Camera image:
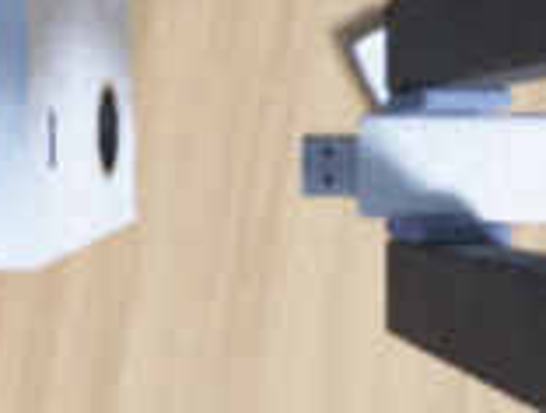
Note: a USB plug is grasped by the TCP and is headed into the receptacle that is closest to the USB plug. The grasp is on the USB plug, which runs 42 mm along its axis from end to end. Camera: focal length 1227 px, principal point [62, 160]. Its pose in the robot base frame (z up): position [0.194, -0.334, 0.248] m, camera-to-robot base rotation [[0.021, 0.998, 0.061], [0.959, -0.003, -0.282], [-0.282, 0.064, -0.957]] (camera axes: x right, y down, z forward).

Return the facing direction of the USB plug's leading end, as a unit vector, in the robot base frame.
[-0.01, -1.00, 0.05]
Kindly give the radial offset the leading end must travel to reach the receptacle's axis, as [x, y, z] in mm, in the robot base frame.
[-3.7, 0.0, -0.5]
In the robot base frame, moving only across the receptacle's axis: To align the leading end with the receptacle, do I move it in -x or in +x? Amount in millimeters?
-x, 4 mm
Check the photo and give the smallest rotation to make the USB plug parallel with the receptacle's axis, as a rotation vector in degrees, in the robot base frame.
[3, 0, 1]
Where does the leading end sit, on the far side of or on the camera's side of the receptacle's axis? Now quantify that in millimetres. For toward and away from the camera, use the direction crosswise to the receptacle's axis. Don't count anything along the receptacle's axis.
0 mm
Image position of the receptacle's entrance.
[52, 138]
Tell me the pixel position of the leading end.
[301, 165]
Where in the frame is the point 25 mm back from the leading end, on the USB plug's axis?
[507, 166]
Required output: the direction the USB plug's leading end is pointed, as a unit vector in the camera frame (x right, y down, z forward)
[-0.97, 0.00, 0.24]
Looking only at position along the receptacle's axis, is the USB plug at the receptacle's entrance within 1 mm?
no
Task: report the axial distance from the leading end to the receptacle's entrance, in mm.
34 mm
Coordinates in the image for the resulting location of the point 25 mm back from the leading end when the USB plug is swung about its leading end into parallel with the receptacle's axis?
[508, 165]
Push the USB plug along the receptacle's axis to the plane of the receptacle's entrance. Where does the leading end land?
[51, 166]
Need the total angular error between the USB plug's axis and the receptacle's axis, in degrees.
3 degrees
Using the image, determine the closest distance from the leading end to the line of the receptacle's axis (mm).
4 mm
